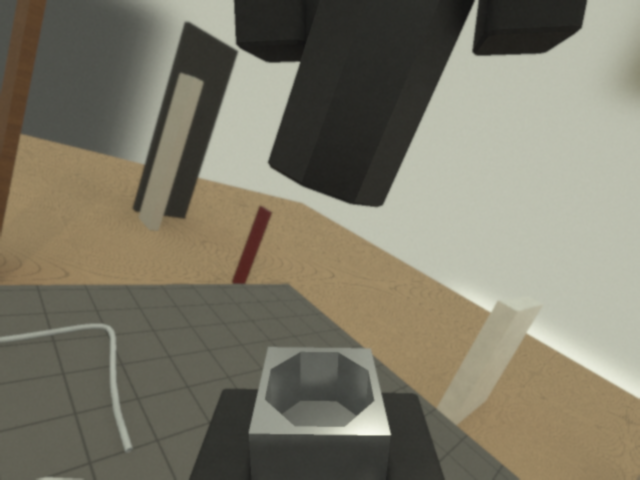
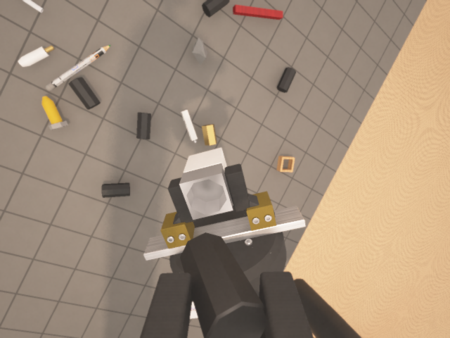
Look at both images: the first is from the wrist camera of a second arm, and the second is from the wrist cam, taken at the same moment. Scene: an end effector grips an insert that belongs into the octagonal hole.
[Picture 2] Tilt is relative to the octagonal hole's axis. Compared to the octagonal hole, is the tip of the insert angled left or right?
Left.
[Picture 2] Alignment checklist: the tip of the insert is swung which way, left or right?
left
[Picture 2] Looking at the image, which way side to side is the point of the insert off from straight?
Left
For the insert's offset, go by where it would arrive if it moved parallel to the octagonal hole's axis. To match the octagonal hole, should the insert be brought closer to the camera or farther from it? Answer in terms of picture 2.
Closer
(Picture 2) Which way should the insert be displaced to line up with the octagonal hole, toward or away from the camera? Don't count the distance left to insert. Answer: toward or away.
toward
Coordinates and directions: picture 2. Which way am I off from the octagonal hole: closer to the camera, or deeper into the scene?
Deeper into the scene.
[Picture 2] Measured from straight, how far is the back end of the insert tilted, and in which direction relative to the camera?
7°, toward the camera
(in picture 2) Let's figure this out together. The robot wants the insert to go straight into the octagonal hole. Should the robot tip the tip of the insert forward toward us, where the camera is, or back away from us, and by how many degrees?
Forward toward us, 7 degrees.
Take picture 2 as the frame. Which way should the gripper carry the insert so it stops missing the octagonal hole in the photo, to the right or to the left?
It should carry it to the left.
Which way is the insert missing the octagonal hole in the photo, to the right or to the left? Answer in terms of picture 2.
It's missing it to the right.
